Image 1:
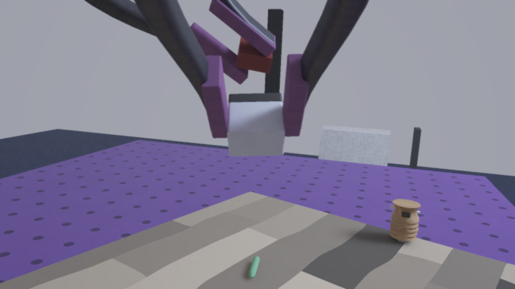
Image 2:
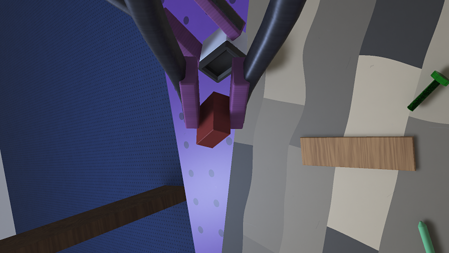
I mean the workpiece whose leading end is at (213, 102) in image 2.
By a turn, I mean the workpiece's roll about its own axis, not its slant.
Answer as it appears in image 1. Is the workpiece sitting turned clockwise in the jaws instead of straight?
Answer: no
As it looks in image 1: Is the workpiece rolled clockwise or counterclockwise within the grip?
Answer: counterclockwise
